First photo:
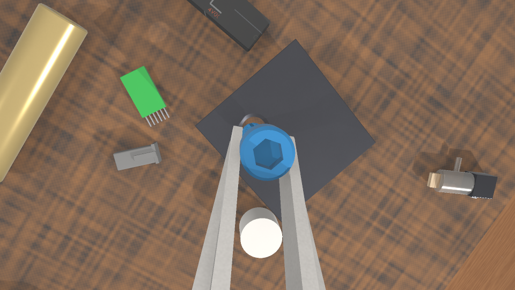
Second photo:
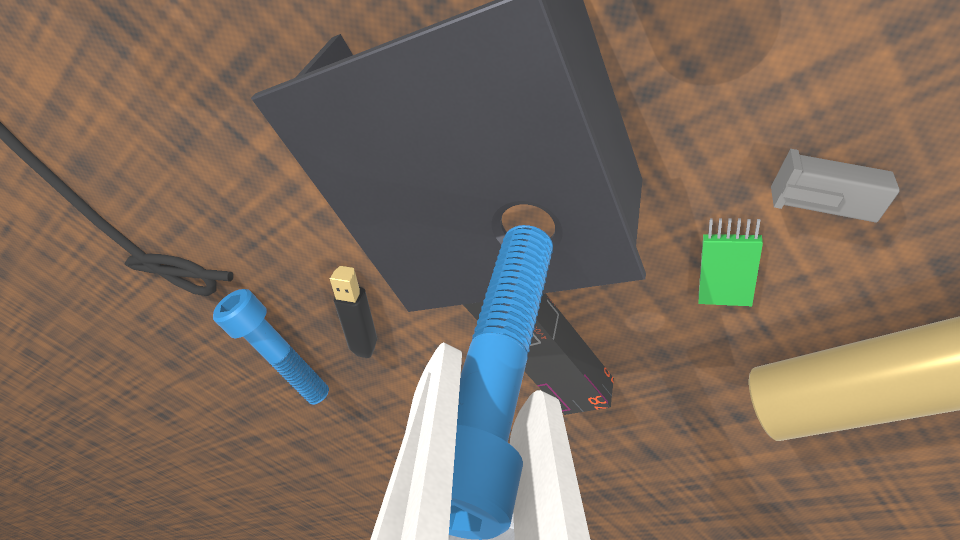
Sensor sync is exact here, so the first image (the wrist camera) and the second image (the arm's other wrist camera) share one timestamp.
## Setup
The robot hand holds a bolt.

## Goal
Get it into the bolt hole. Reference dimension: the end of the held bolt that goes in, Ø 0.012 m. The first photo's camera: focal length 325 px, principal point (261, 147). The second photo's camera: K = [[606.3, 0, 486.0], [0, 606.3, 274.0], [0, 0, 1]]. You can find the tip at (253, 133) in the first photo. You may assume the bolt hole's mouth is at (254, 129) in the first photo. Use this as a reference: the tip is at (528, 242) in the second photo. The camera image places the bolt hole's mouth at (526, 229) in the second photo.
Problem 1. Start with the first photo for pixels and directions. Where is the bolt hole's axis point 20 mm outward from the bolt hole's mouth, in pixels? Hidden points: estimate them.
(257, 133)

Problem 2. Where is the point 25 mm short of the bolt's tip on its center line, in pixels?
(257, 139)

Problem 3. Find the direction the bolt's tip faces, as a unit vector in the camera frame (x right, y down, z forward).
[-0.10, -0.15, 0.98]

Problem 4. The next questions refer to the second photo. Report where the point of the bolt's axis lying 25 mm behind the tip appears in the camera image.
(506, 325)

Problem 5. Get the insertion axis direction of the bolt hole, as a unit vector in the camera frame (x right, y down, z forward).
[0.23, -0.70, 0.67]

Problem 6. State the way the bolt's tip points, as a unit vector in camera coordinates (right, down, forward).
[0.23, -0.71, 0.66]

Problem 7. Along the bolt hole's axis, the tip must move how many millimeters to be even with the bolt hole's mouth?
5.9 mm

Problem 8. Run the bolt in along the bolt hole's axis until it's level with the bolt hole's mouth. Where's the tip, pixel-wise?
(533, 226)

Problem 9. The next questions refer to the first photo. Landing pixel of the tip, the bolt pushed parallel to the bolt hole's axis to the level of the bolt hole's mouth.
(252, 132)

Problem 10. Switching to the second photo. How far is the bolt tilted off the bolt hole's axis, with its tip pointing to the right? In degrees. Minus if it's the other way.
0

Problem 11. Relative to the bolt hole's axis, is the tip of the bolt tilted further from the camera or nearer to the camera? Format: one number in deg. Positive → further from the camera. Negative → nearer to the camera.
-1

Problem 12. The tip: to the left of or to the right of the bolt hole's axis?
right

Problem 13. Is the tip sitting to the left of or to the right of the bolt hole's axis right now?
right

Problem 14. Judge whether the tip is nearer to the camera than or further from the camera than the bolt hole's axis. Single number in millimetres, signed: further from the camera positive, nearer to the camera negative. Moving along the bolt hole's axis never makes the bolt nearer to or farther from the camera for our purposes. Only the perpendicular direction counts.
-1.5
